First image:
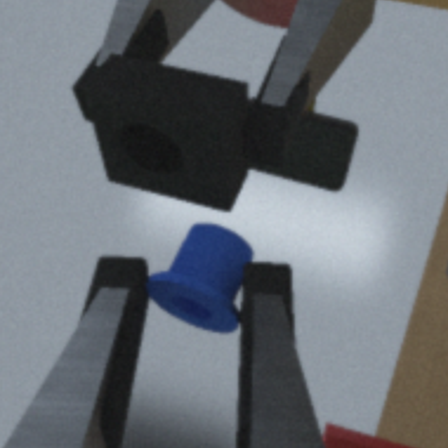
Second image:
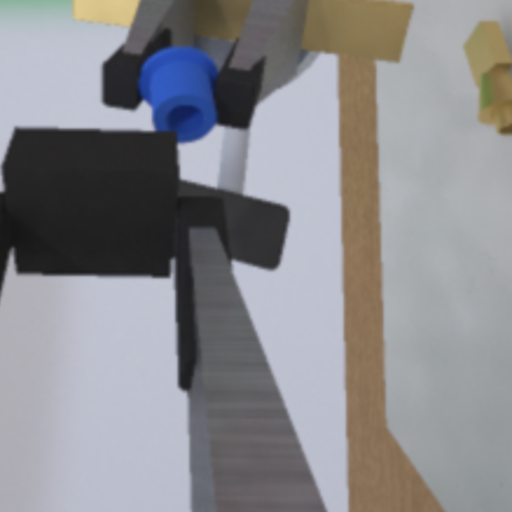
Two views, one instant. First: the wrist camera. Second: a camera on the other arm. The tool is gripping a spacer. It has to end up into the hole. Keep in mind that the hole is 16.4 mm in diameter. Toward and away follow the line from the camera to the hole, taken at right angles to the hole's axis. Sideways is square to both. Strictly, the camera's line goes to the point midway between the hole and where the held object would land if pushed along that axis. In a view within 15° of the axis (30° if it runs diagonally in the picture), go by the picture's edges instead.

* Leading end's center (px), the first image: (221, 243)
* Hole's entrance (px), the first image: (148, 154)
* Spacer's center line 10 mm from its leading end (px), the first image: (203, 280)
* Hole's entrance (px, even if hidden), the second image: (88, 179)
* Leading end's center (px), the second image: (184, 119)
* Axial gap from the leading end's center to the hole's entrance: 0.0124 m
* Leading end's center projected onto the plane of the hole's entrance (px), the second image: (187, 150)
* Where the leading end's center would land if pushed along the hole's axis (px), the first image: (239, 204)

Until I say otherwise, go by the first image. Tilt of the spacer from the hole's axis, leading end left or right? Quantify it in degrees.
0°

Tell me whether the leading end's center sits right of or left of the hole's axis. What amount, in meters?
0.0251 m right

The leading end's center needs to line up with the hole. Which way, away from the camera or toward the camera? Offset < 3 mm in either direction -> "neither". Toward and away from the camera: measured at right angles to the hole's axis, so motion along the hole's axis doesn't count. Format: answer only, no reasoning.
neither

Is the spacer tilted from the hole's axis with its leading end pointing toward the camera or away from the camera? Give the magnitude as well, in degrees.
7° toward

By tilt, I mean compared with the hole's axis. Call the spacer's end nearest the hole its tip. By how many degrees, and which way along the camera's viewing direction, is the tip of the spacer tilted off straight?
7° toward the camera
